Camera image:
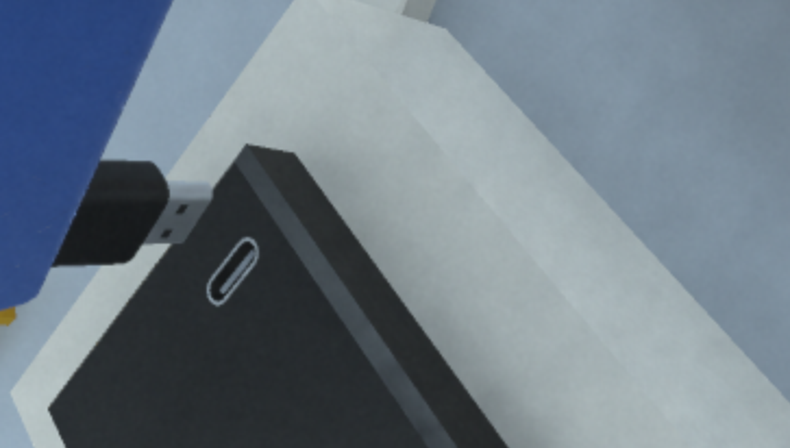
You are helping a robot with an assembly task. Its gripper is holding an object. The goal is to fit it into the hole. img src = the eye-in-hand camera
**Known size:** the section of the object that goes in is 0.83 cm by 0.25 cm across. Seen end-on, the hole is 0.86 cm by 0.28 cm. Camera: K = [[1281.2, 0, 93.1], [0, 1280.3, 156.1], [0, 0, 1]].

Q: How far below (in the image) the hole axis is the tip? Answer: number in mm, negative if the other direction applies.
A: -5.8
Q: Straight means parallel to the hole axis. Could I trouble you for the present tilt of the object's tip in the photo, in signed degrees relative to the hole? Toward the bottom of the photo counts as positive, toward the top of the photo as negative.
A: -6°
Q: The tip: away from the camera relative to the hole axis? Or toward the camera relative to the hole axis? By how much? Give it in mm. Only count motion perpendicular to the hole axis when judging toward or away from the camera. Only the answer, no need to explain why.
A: toward, 3.8 mm
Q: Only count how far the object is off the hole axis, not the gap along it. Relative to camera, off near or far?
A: Near
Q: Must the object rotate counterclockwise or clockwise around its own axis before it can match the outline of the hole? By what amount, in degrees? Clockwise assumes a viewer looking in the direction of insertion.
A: counterclockwise, 2°
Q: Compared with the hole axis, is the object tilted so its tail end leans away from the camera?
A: yes
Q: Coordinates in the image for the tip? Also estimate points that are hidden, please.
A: (194, 212)
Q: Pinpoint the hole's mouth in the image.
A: (232, 271)
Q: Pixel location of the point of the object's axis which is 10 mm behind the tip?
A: (115, 213)
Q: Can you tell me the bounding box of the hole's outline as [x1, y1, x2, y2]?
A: [209, 241, 255, 301]
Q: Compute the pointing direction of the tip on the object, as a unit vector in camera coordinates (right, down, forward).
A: [0.83, 0.02, 0.56]
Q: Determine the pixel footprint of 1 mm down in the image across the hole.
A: 9.0
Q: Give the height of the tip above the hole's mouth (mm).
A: 10.3 mm
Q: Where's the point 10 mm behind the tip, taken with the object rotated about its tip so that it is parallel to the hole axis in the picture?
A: (120, 202)
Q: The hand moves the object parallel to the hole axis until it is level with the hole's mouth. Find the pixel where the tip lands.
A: (262, 222)
